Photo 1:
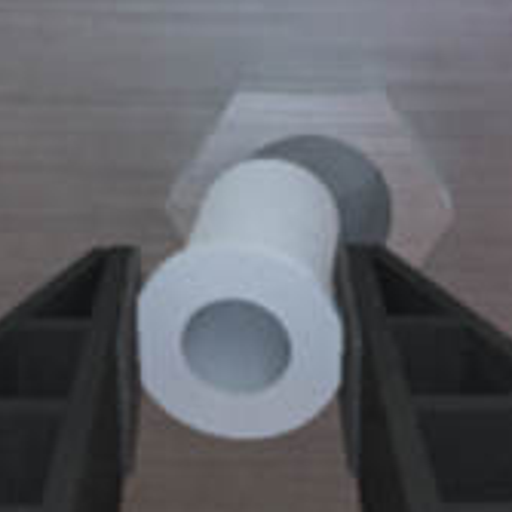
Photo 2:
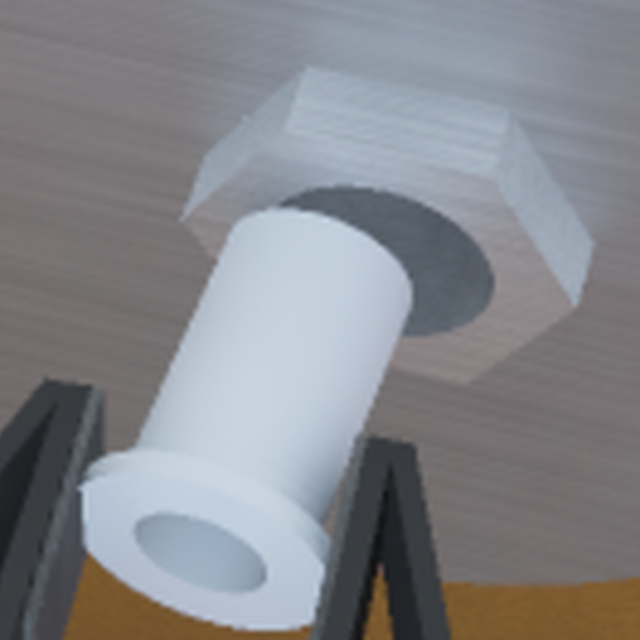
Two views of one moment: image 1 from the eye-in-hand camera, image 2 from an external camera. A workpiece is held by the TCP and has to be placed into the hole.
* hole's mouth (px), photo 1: x=308, y=213
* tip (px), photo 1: x=269, y=222
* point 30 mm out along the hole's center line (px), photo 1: x=302, y=340
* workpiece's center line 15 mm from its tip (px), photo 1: x=252, y=286
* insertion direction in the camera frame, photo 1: [0.06, -0.45, 0.89]
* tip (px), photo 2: x=319, y=271
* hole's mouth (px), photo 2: x=378, y=263
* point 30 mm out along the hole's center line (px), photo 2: x=279, y=574
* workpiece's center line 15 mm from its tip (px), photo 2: x=256, y=421
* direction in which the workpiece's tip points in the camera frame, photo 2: [0.31, -0.78, 0.54]
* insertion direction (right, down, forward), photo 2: [0.24, -0.78, 0.58]
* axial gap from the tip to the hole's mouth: 1.8 mm
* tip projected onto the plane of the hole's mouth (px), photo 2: x=325, y=254
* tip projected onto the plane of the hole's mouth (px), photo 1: x=270, y=216
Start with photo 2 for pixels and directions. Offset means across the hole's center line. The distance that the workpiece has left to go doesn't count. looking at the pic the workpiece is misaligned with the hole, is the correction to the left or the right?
to the right
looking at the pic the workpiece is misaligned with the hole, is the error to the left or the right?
to the left
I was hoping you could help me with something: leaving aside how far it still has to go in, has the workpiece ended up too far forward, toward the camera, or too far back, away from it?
back
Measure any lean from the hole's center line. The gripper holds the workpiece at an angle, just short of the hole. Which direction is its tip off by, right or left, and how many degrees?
Right, 4 degrees
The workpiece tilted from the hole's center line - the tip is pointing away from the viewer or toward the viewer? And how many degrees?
3 deg toward
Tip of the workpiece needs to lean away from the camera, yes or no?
Yes
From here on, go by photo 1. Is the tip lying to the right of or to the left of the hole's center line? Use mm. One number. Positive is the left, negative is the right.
4.3
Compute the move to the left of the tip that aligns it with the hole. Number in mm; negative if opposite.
-4.3
